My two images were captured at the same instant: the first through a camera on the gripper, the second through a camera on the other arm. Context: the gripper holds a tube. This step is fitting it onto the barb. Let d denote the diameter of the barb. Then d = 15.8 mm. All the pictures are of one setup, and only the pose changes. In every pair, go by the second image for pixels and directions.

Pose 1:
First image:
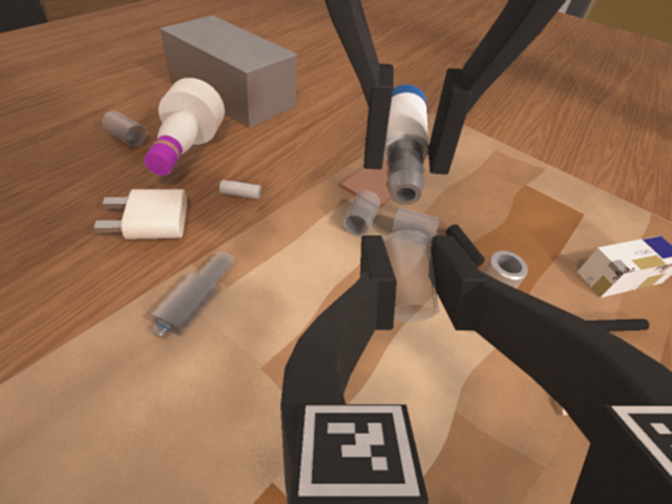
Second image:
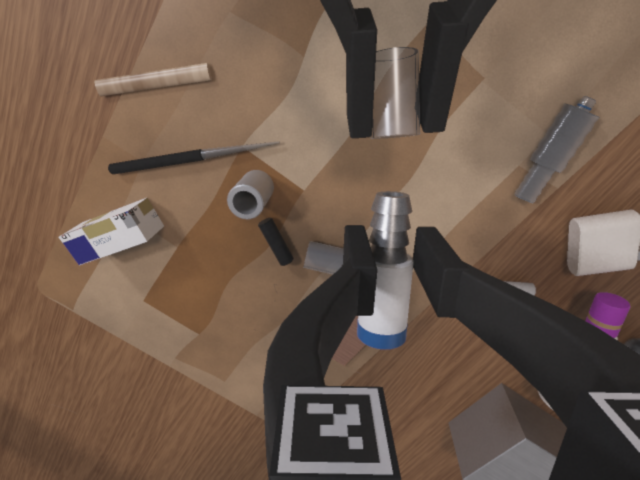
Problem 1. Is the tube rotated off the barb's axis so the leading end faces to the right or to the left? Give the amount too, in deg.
6 deg right

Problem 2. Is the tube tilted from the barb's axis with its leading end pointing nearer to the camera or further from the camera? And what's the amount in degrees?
6 deg nearer

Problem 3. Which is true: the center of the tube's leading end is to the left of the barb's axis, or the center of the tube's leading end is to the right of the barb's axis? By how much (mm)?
1 mm left

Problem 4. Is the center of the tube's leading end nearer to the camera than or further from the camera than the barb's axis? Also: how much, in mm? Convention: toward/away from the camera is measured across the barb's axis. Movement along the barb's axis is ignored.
4 mm further
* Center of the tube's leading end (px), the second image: x=394, y=136
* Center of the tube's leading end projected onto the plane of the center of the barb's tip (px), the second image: x=390, y=192
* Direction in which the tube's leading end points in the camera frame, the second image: [0.07, 0.98, 0.20]

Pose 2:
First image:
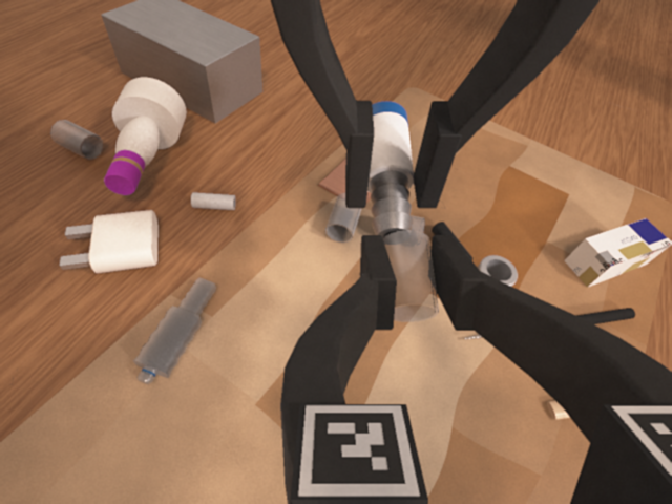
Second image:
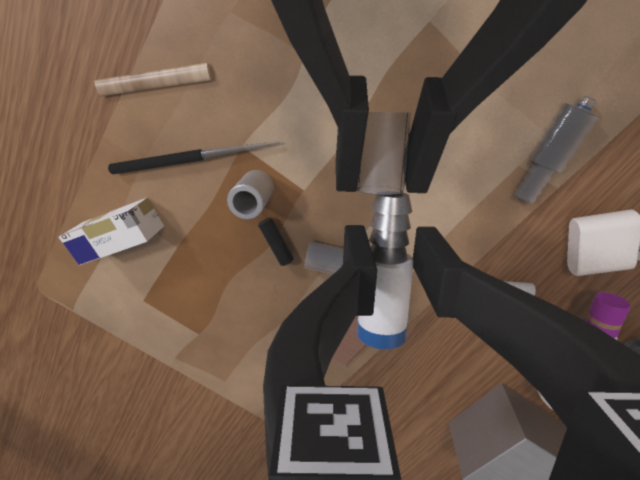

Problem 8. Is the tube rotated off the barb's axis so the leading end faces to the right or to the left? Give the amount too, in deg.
0 deg

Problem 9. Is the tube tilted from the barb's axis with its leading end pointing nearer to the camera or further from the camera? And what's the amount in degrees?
0 deg

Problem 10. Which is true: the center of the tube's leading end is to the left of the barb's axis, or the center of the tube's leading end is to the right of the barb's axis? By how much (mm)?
5 mm left

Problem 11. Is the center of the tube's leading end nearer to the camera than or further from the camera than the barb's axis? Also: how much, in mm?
2 mm further
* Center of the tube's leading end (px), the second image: x=379, y=190
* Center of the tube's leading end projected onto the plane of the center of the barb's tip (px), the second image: x=379, y=192
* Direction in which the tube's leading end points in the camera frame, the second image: [-0.02, 0.95, 0.32]

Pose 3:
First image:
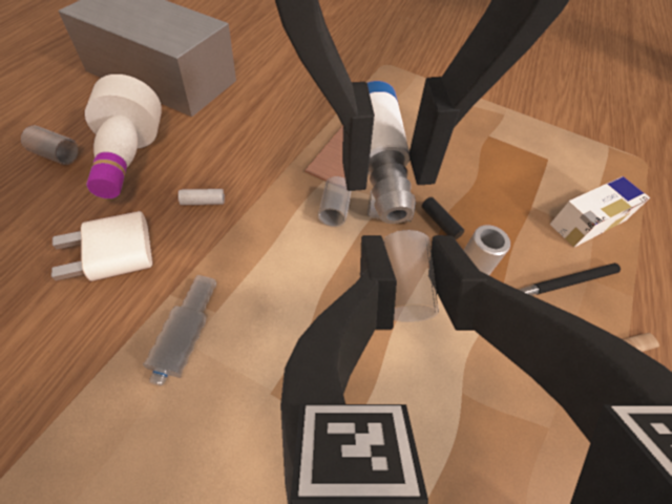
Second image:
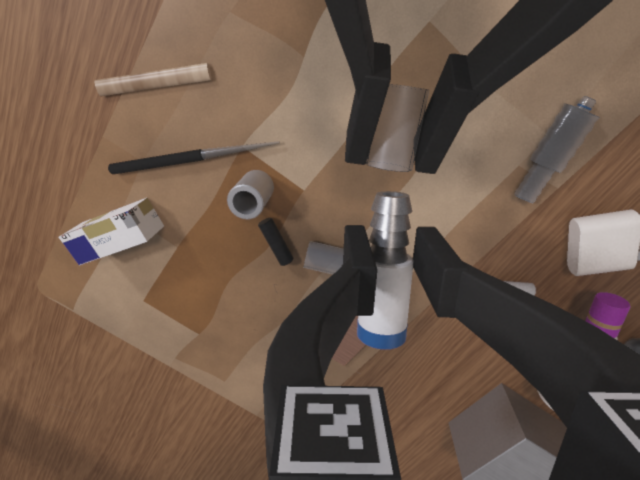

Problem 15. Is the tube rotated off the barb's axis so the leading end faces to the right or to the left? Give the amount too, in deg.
7 deg left

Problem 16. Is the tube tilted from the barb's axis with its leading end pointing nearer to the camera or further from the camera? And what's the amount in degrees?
1 deg further

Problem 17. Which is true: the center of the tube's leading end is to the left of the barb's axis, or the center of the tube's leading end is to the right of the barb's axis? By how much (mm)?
3 mm left

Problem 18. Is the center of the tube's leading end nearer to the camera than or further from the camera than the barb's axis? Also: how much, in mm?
4 mm further
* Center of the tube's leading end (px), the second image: x=387, y=166
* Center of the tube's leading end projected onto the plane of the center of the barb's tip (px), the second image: x=385, y=192
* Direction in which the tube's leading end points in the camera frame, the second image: [-0.13, 0.93, 0.35]

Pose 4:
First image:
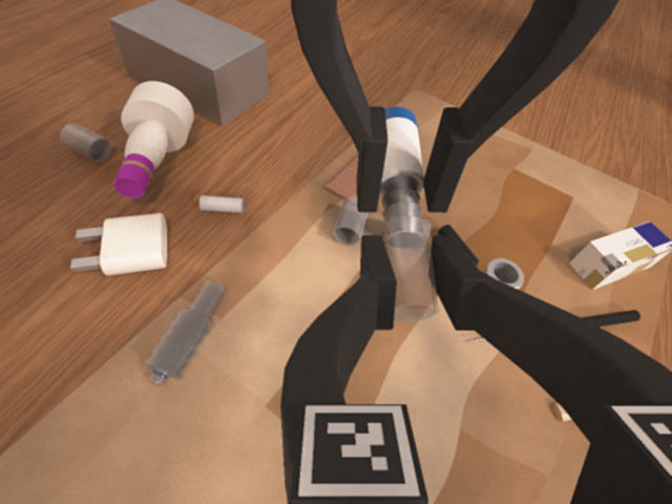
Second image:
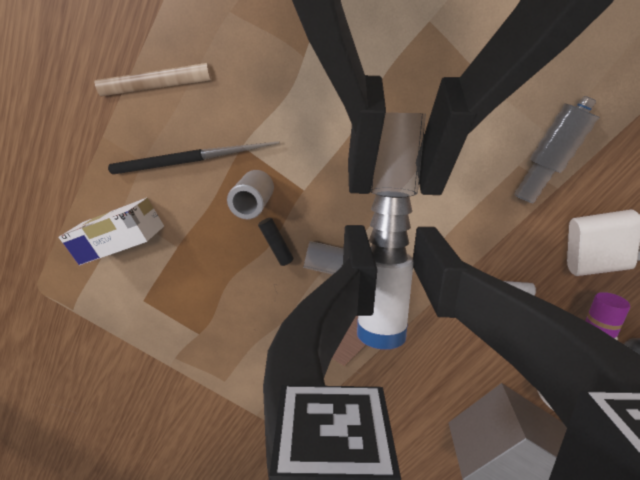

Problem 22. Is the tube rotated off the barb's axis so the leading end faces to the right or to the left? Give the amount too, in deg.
0 deg

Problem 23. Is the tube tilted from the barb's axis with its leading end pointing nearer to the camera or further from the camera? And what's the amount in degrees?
0 deg

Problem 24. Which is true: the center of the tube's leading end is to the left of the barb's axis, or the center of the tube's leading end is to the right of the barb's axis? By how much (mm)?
0 mm

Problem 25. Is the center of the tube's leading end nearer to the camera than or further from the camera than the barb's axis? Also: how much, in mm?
0 mm
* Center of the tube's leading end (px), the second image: x=392, y=192
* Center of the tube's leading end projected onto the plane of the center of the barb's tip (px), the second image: x=392, y=194
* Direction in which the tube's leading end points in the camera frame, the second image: [-0.02, 0.95, 0.32]

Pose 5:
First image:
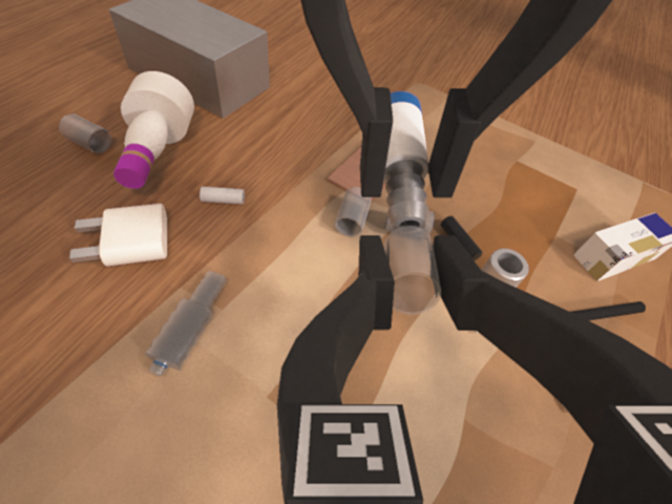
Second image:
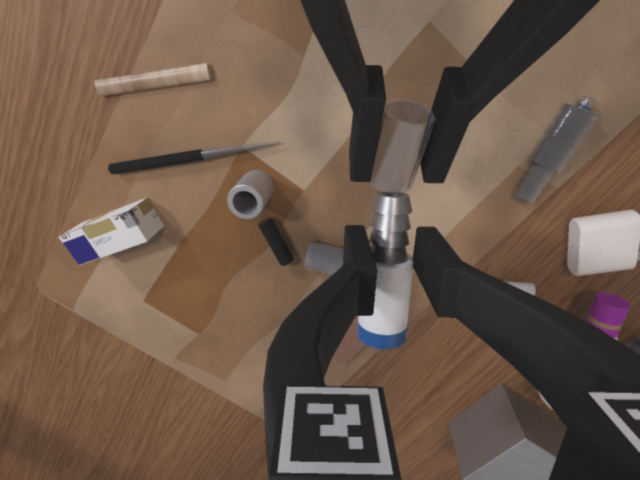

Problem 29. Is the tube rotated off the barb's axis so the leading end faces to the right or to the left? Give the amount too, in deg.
11 deg left

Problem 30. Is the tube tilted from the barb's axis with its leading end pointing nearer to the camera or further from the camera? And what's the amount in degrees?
25 deg further

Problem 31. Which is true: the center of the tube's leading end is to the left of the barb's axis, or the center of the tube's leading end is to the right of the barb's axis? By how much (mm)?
2 mm left

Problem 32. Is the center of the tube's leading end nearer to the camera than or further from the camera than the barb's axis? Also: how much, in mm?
7 mm further
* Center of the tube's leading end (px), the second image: x=389, y=179
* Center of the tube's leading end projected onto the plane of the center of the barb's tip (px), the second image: x=388, y=190
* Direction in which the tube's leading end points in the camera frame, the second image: [-0.12, 0.70, 0.70]
